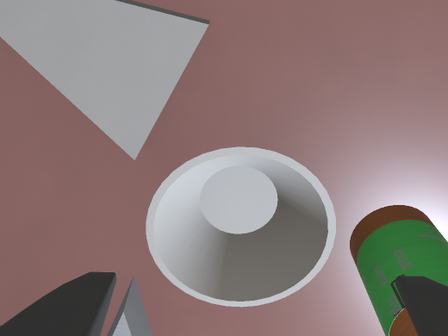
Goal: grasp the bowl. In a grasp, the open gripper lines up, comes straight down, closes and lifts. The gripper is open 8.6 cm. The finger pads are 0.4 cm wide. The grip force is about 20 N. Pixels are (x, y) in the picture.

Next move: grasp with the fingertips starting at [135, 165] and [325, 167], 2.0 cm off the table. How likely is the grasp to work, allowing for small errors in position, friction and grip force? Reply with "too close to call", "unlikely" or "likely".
too close to call
